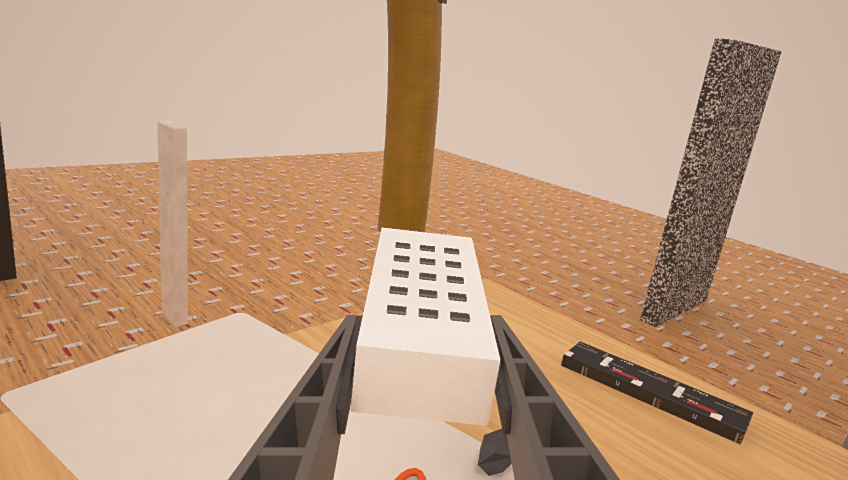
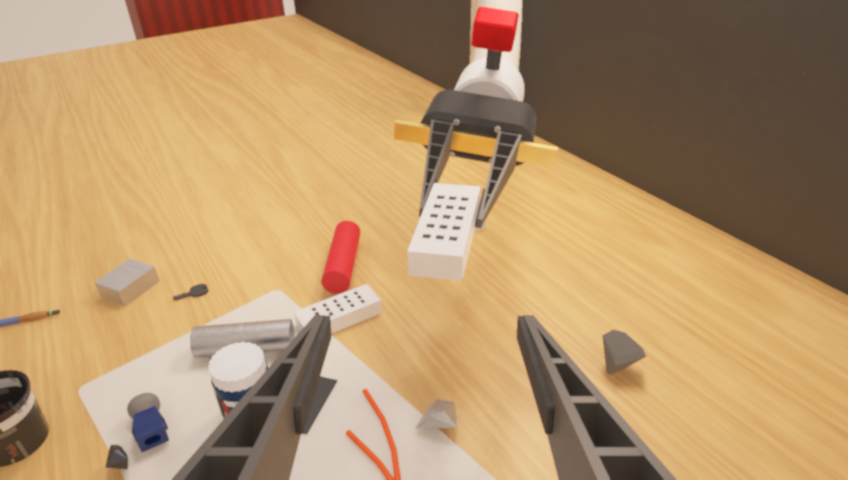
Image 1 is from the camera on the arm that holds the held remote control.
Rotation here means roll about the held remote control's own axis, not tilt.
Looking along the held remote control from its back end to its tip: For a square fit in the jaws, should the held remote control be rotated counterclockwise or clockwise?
Counterclockwise
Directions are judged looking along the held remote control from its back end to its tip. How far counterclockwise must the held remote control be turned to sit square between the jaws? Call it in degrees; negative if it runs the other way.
7
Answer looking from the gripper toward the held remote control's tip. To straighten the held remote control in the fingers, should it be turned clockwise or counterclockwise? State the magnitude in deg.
Counterclockwise, 7 degrees
